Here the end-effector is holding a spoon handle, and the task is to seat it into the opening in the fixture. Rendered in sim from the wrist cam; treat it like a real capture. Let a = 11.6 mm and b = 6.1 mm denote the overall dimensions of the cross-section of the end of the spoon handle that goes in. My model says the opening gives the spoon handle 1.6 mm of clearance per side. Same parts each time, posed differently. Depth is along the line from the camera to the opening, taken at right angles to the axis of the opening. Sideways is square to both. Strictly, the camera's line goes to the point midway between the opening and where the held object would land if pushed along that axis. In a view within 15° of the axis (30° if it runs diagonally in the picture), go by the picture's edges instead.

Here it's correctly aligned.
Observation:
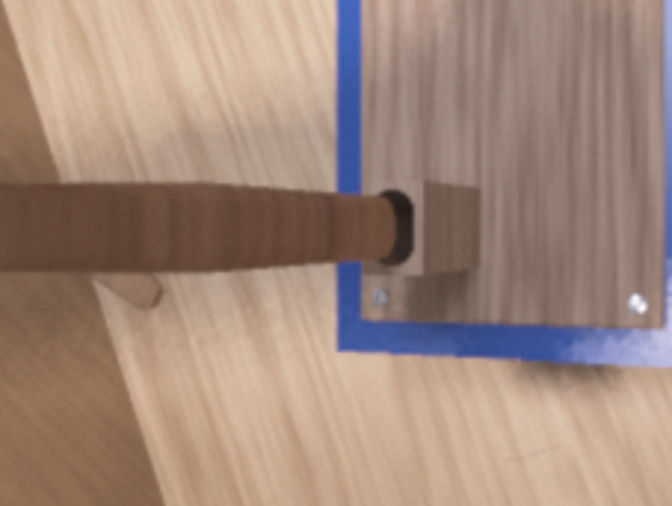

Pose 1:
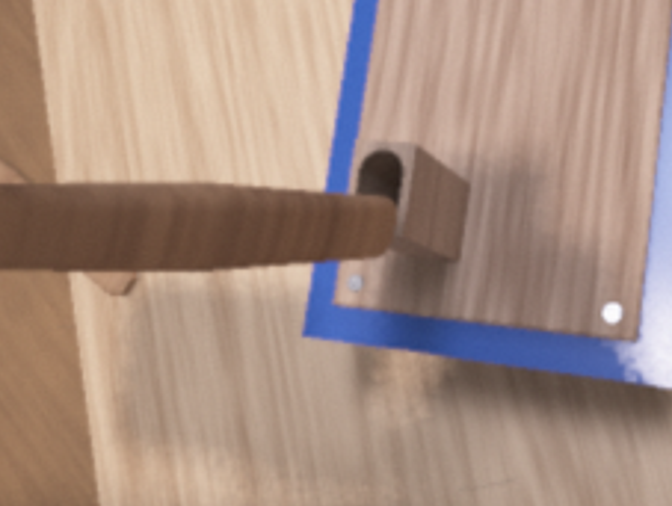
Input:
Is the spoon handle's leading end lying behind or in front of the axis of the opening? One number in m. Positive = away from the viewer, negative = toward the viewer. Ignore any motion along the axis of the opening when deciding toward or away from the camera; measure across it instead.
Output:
-0.0054

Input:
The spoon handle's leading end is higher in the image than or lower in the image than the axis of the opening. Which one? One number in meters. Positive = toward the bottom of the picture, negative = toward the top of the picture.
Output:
0.0062

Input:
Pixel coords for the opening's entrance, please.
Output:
[378, 186]

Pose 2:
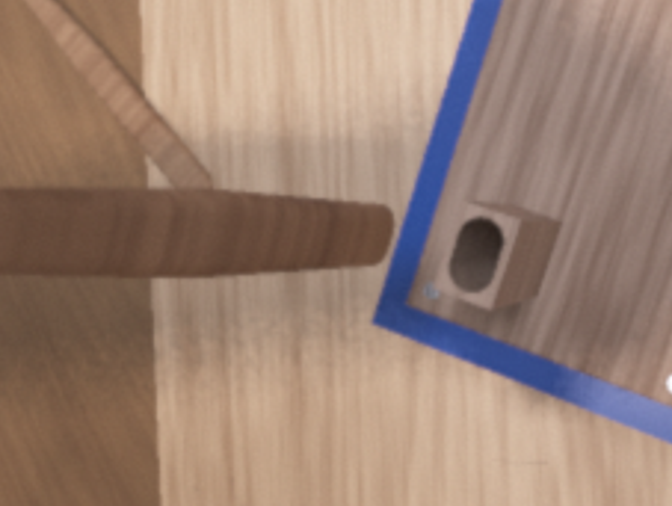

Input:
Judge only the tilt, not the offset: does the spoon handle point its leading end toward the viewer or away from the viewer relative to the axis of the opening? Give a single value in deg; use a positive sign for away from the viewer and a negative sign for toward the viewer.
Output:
0

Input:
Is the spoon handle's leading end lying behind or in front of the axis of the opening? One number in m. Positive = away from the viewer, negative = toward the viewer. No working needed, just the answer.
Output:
0.0155

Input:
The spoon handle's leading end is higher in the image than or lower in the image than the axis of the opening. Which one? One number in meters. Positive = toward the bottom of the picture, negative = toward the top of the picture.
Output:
-0.0046

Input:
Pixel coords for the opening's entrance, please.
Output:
[476, 254]

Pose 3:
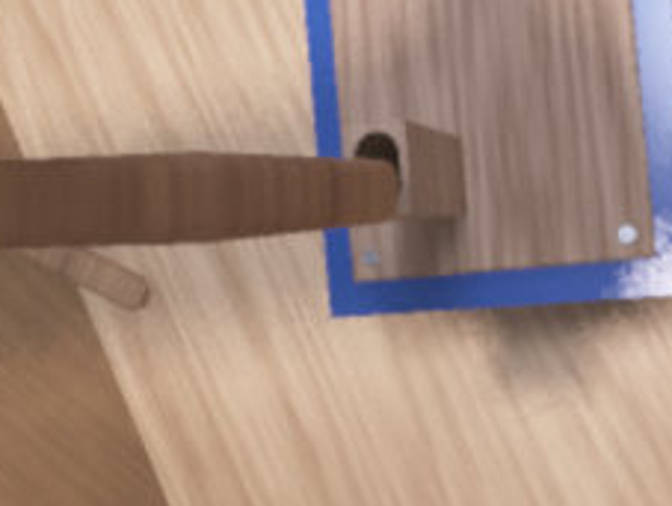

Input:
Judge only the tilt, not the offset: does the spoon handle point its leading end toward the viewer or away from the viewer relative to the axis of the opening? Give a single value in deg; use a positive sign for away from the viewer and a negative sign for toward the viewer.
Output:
-1

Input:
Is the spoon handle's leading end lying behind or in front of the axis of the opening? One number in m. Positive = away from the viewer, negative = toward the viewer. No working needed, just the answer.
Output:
-0.0039

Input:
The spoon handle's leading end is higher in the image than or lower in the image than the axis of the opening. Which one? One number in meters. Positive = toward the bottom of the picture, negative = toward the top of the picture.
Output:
0.0037

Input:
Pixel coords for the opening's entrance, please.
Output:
[377, 169]

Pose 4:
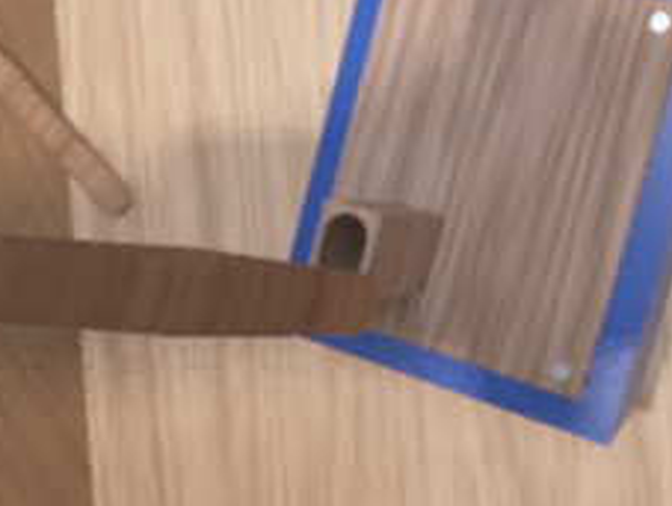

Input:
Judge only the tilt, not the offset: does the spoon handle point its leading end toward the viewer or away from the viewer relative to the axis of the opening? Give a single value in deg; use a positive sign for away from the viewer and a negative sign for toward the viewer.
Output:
3

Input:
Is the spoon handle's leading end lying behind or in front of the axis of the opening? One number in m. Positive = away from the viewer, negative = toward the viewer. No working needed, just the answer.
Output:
-0.0055

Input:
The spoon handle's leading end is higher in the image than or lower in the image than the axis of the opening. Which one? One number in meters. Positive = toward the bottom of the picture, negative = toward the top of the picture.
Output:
0.0108

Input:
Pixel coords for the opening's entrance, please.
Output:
[341, 250]

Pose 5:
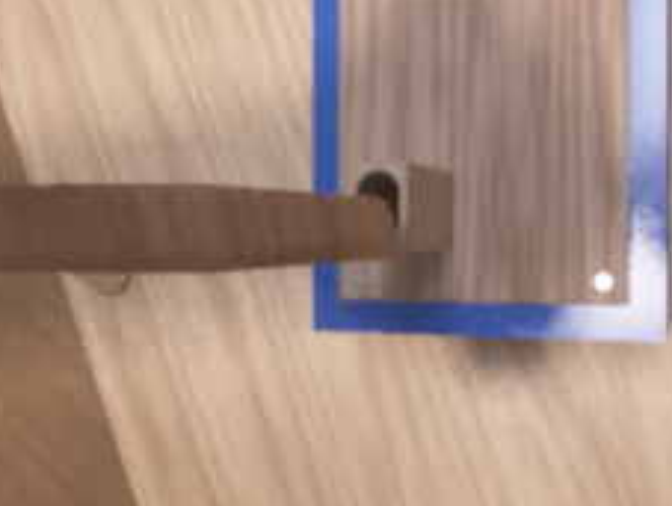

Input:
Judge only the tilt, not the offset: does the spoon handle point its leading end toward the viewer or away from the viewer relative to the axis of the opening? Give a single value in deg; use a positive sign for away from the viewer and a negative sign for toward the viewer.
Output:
-4

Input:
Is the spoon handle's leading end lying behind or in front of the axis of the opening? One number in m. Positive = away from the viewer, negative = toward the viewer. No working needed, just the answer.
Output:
-0.0056

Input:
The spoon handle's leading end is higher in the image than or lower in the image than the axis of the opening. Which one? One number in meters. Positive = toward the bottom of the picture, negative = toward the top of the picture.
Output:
0.0040

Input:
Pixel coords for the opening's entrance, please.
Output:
[377, 207]
